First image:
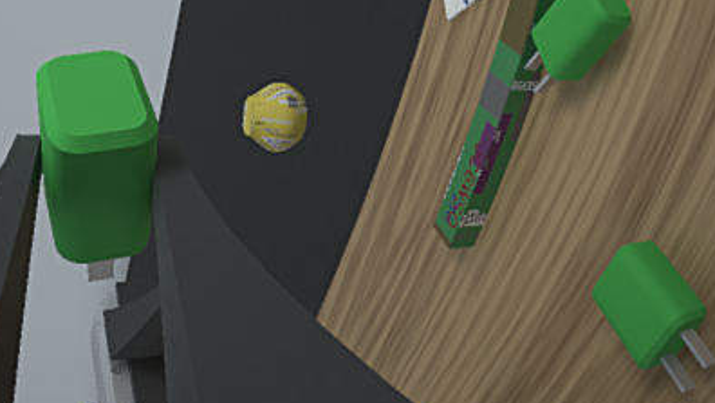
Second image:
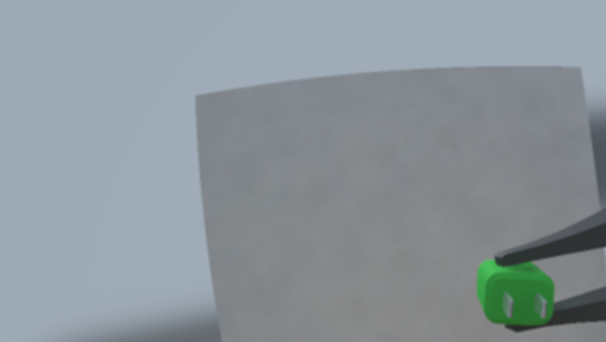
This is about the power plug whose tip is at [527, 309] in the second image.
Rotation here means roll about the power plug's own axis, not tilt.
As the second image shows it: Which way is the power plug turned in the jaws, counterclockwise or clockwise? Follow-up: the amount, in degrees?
Clockwise, 12°
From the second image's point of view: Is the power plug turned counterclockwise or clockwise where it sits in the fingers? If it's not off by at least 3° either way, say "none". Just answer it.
Clockwise
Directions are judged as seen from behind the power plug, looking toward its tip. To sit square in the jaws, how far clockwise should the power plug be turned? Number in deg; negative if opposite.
12
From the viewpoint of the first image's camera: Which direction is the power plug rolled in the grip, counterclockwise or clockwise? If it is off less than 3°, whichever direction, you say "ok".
Counterclockwise
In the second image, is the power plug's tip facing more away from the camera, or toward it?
Toward
